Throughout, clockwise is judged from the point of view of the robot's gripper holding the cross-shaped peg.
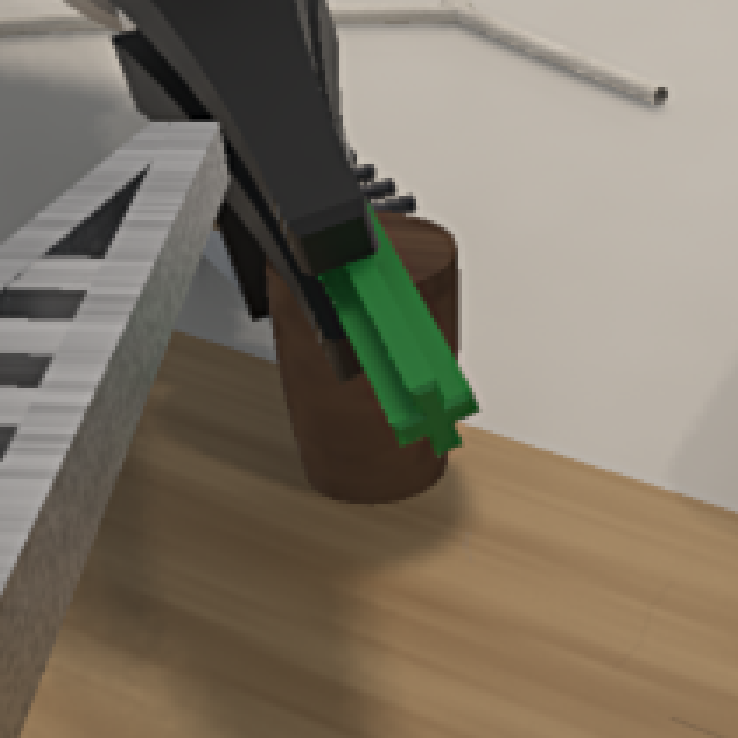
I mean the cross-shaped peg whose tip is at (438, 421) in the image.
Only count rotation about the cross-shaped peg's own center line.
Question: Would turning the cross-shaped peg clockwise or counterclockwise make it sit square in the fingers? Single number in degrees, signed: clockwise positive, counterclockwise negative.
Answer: -5
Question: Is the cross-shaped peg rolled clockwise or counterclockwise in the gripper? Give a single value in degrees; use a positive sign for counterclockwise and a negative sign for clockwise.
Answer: -5
